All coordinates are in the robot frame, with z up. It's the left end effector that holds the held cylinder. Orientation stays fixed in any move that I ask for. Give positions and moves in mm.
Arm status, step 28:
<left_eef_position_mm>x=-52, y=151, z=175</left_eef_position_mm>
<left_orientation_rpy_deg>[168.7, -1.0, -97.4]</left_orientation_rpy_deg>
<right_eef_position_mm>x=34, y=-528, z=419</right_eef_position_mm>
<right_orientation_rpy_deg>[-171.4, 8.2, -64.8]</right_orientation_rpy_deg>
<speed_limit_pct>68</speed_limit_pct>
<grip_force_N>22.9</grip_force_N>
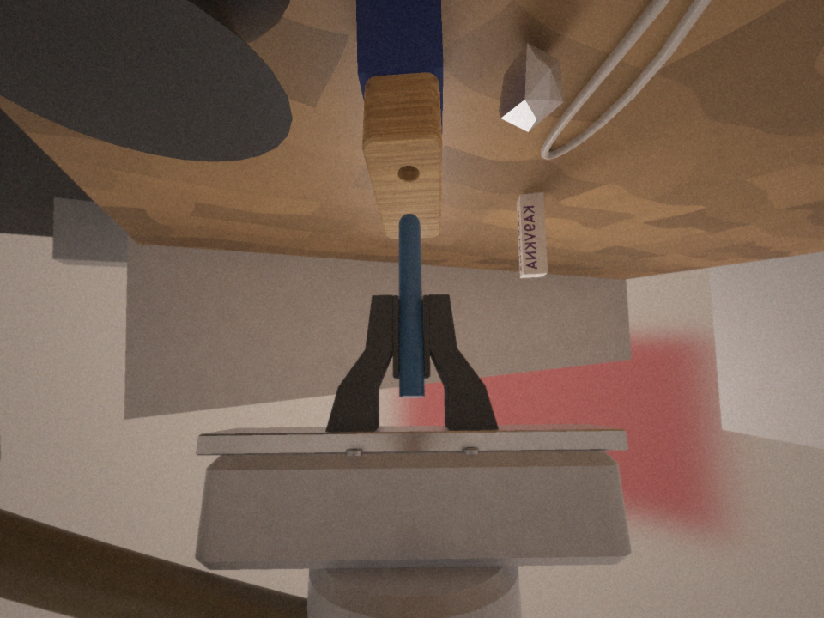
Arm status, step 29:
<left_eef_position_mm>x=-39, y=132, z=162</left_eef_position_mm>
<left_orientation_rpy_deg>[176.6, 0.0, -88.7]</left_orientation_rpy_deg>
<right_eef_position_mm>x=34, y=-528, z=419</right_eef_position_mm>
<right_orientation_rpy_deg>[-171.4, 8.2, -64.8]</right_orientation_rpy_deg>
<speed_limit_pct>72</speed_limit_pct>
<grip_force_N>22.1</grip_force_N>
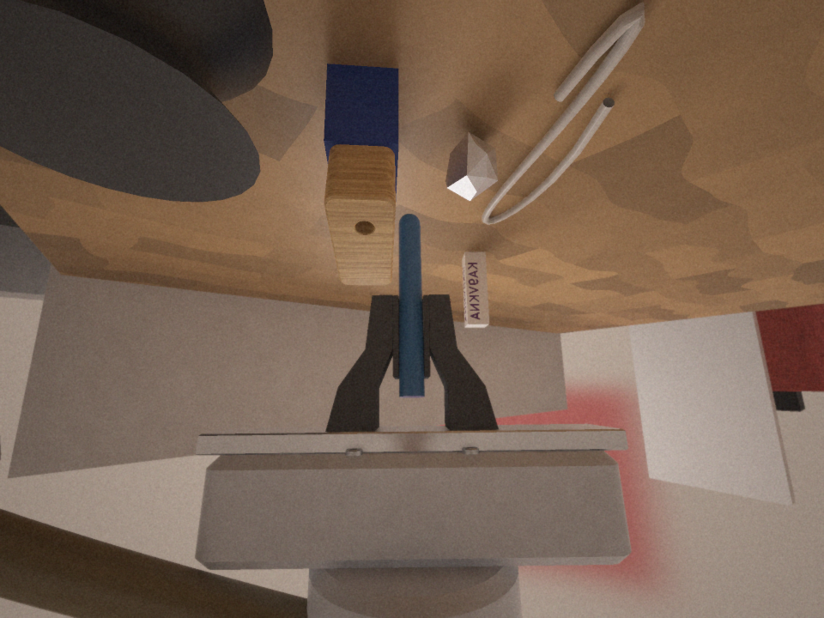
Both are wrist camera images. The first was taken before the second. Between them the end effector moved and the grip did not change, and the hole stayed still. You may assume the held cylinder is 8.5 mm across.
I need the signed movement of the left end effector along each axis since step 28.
x=13, y=-19, z=-13
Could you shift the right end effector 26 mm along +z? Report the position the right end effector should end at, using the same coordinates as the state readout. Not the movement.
x=34, y=-528, z=445
